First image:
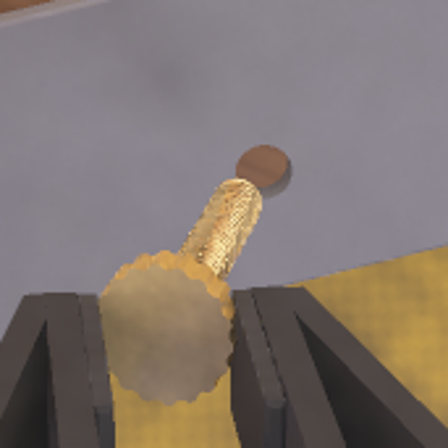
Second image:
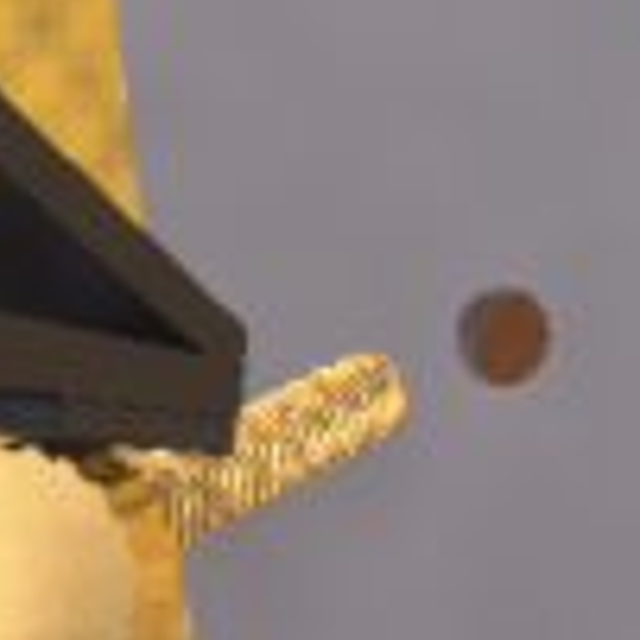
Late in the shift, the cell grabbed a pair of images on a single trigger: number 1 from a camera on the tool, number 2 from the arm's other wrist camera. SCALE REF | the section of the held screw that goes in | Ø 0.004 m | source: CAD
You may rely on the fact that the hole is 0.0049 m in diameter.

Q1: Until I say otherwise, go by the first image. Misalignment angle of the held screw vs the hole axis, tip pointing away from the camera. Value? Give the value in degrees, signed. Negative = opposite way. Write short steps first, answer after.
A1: Tip at [238, 201]
20 mm back along its center line: [186, 292]
If it were straight, that would be at [278, 321]
The difference has a component of 50.0 px towards the camera
At about 13.26 px/mm, that's 50.0 / 13.26 = 3.8 mm
Its rear end leans asin(3.8 / 20) = 11° that way, so its tip points away from the camera
So: 11
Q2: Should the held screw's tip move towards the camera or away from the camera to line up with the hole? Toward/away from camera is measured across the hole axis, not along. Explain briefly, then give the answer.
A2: The first image: tip at [238, 201], hole at [263, 172]
The second image: tip at [370, 393], hole at [502, 336]
Let g be the gap along the axis, d the offset away from the first image's camera, and s the offset to the right in the first image
s ≈ -2.8 mm
In the first image it looks 1.4 mm out along the axis: 0.42 g + 0.91 d + 0.02 s = 1.4
In the second image it looks 5.1 mm out along the axis: 0.35 g - 0.82 d + 0.45 s = 5.1
Solving: g = 10.5 mm, d = -3.3 mm
So: away
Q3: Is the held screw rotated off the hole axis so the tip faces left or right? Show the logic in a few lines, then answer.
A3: Tip at [238, 201]
20 mm back along its center line: [186, 292]
If it were straight, that would be at [278, 321]
The difference has a component of 77.2 px left
At about 14.27 px/mm, that's 77.2 / 14.27 = 5.4 mm
Its rear end leans asin(5.4 / 20) = 16° that way, so its tip points right
So: right
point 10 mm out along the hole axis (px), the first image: [282, 222]
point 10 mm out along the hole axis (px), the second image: [427, 317]
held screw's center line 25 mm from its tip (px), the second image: [73, 546]
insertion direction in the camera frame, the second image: [0.32, 0.03, 0.95]
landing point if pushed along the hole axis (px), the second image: [453, 409]
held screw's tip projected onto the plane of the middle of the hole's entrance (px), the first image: [221, 149]
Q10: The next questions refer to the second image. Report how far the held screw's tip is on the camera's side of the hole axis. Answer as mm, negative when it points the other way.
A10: -1.6
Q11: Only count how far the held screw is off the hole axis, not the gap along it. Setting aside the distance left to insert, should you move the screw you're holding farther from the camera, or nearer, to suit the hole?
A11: Nearer
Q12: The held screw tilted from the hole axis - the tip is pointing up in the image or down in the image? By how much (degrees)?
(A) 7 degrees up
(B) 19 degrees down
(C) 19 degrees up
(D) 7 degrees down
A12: C
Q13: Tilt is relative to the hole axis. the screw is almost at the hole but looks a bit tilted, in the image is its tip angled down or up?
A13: its tip is angled up.
